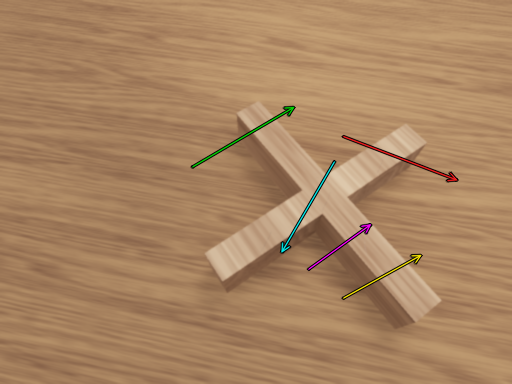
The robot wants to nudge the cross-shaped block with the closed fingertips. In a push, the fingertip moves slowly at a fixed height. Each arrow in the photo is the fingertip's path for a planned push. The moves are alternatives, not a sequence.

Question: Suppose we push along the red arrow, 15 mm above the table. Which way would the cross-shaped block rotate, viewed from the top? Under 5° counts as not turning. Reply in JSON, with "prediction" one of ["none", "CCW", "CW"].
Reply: {"prediction": "CW"}

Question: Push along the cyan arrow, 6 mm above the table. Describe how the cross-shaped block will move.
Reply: It slides, and turns counterclockwise by about 20° (seen from above).

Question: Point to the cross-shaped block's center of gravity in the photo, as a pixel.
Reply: [320, 204]

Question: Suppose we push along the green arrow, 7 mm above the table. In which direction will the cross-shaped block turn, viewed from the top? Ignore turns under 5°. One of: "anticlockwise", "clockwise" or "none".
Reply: clockwise
